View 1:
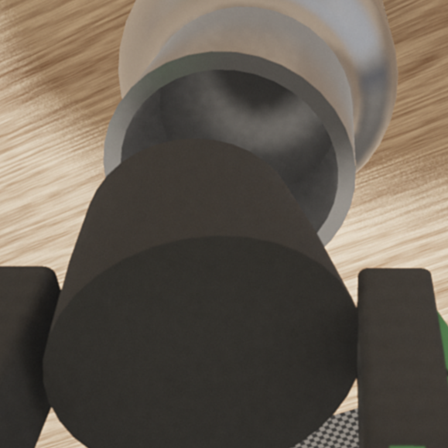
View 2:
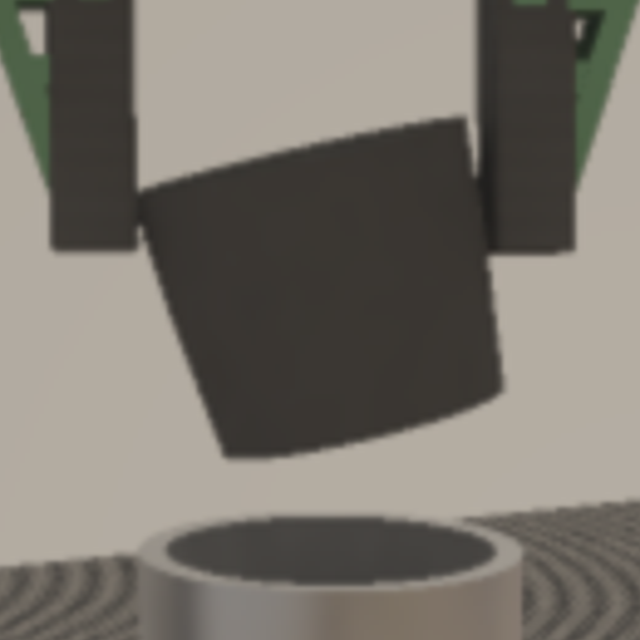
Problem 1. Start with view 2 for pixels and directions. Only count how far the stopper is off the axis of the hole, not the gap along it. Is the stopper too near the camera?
No
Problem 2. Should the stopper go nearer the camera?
Yes
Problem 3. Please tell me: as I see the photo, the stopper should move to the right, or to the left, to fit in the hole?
To the left
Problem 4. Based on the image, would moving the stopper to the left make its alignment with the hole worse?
No
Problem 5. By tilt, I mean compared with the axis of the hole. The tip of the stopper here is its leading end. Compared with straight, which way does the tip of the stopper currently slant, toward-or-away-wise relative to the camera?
Toward the camera
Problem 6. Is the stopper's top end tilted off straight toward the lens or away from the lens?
Away from the lens, 2 degrees.
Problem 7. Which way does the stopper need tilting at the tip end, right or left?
Left
